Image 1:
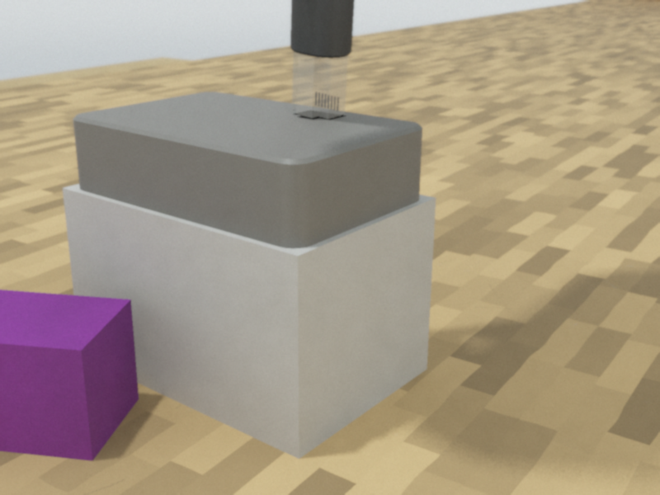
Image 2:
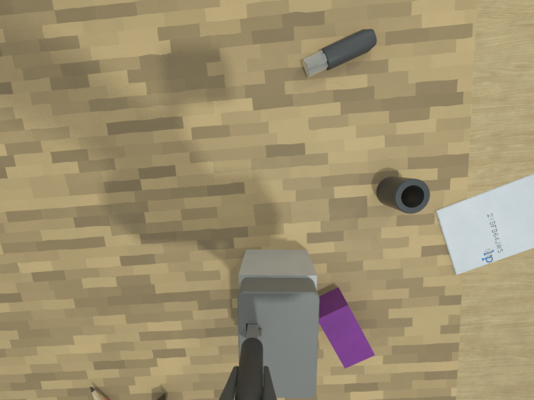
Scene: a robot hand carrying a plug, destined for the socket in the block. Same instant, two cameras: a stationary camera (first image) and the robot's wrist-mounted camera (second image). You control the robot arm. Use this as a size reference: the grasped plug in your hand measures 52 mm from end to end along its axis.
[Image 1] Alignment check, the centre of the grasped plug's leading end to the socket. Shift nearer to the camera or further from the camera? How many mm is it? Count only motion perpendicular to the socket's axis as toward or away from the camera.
Further, 0.8 mm
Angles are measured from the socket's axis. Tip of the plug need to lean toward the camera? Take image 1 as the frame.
Yes
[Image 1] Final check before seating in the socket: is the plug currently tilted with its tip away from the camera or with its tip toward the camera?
It is tilted with its tip 5° away from the camera.
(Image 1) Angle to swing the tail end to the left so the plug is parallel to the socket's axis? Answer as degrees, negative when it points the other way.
2
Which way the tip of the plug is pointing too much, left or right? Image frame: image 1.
It points too much to the left.
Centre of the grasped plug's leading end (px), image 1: [318, 112]
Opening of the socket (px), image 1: [319, 114]
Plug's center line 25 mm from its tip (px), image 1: [322, 9]
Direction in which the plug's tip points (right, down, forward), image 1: [-0.05, 0.91, 0.42]
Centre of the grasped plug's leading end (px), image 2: [253, 332]
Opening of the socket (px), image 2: [251, 332]
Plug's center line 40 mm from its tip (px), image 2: [249, 389]
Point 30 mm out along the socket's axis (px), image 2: [246, 375]
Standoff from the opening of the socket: 0.7 mm
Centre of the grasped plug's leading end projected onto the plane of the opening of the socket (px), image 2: [253, 332]
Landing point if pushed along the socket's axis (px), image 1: [318, 115]
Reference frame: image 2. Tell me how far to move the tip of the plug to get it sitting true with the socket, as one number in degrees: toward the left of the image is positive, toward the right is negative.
-2°
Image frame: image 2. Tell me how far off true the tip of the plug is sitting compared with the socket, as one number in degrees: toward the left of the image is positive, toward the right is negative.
2°
